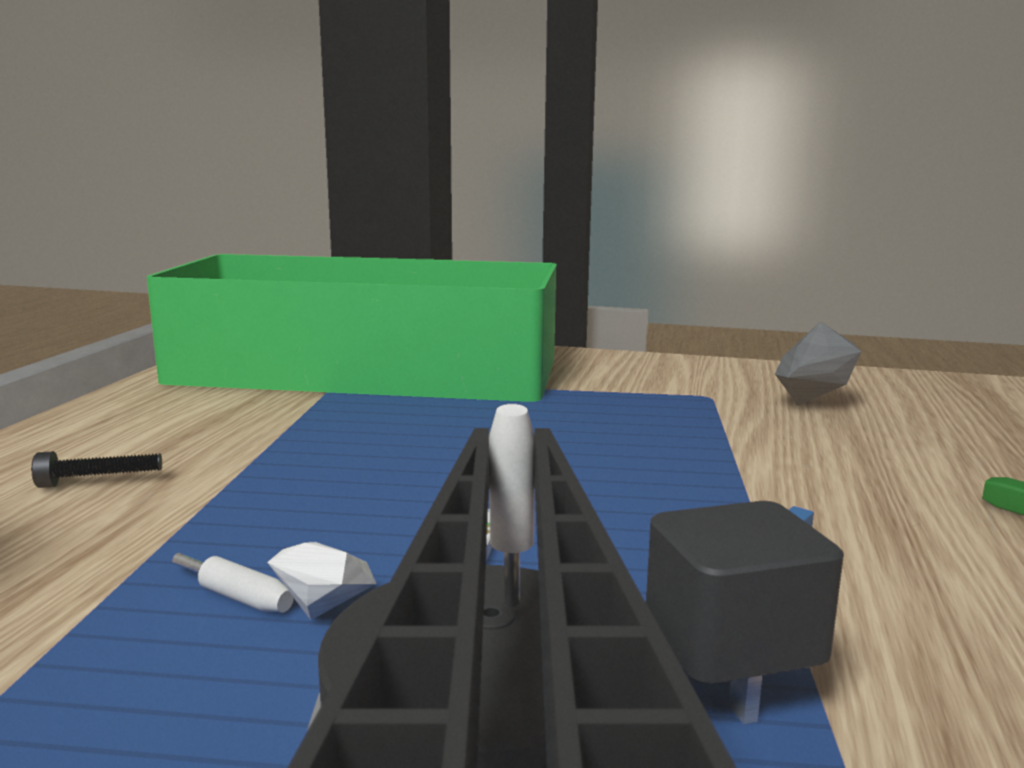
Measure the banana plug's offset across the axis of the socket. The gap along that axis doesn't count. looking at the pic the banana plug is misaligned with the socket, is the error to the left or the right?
to the right

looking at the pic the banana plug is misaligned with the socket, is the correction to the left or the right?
to the left

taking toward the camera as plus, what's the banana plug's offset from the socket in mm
+1.4 mm

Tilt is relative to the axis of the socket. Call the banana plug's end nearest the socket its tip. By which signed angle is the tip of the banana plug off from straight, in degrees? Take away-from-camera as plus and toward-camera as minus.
+5°
